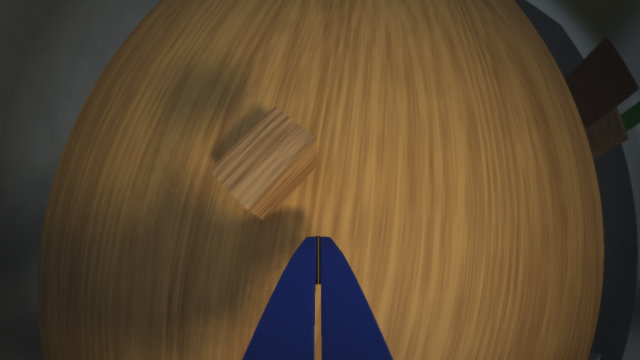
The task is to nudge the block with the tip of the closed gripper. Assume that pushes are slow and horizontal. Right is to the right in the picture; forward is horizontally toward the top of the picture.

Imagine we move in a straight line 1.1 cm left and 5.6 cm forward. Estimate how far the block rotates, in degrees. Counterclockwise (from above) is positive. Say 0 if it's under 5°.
21
